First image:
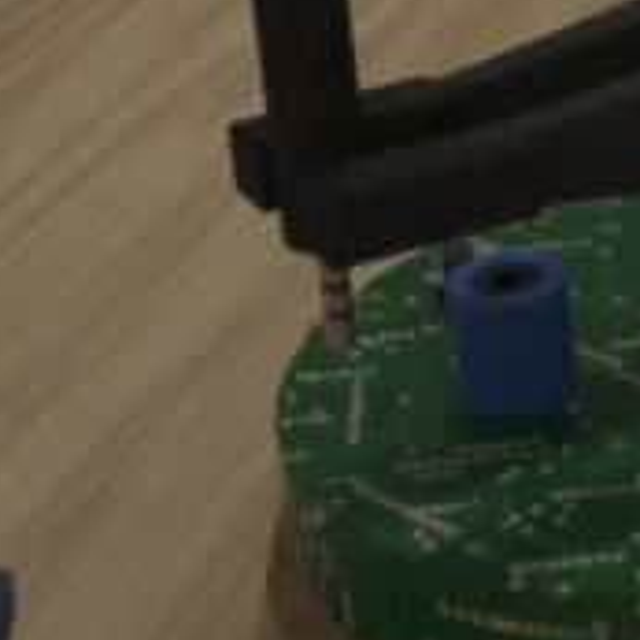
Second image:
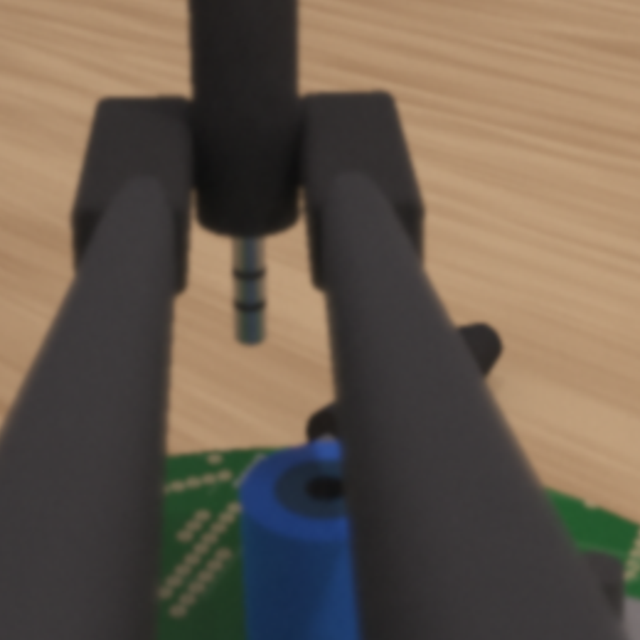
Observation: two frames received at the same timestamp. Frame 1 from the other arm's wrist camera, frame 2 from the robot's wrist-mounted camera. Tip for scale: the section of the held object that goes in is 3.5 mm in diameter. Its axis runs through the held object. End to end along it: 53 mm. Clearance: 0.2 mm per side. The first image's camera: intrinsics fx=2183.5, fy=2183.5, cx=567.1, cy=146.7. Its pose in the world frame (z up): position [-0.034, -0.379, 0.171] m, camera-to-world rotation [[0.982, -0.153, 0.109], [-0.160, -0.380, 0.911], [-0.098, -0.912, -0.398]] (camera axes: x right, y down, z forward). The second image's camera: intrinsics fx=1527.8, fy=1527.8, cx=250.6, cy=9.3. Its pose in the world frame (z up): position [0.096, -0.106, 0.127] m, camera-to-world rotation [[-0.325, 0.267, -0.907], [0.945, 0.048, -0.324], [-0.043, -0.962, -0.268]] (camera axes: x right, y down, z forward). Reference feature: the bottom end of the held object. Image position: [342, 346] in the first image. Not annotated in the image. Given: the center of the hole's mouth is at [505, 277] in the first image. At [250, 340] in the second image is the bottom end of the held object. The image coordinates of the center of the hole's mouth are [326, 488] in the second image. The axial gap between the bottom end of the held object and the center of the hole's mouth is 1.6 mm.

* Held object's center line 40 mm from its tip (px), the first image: [302, 17]
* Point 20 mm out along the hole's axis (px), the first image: [487, 127]
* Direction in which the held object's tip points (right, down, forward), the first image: [0.07, 0.93, 0.36]
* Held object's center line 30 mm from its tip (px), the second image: [244, 62]
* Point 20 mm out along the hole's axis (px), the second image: [319, 276]
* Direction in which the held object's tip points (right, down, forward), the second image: [0.02, 0.95, 0.31]
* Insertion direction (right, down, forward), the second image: [0.04, 0.96, 0.27]
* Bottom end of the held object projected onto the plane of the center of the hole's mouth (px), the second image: [251, 355]
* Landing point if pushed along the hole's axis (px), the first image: [344, 359]
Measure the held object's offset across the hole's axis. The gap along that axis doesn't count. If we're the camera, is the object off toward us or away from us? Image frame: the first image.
toward us
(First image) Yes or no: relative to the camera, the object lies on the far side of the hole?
No
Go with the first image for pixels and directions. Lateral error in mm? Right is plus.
-20 mm
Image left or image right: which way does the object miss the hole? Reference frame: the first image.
Image left
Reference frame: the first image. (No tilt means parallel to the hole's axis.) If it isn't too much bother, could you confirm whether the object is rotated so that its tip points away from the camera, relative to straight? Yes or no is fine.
No
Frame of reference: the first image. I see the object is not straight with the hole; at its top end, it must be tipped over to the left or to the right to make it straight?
It must be tipped to the left.
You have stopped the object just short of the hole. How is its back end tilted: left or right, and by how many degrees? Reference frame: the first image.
Right, 2°
